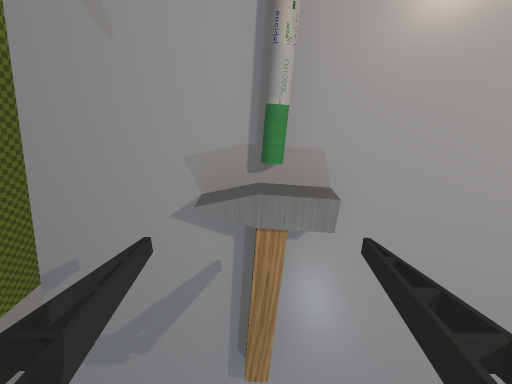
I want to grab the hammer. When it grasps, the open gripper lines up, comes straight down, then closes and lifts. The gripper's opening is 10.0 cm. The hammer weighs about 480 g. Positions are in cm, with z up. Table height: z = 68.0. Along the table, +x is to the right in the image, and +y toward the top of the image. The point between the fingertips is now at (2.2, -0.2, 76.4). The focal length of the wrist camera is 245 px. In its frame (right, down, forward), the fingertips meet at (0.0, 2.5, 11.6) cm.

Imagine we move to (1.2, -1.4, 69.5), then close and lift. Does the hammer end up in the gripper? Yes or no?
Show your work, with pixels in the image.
Open fingertips: (177, 207) and (309, 208)
Their height above the table: 1.5 cm
Way in: a finger hits the hammer at (317, 209).
Answer: No

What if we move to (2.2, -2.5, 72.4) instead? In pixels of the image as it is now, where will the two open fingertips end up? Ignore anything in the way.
(181, 241) and (332, 241)

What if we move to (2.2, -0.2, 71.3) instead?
(182, 202) and (331, 203)

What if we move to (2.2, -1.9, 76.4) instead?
(156, 273) and (357, 274)

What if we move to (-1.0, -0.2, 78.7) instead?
(46, 276) and (302, 277)

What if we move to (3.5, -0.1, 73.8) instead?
(191, 217) and (365, 218)

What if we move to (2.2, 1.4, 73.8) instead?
(166, 193) and (347, 194)

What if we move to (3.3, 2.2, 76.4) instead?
(167, 198) and (393, 198)

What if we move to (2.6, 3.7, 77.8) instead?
(129, 174) and (403, 175)
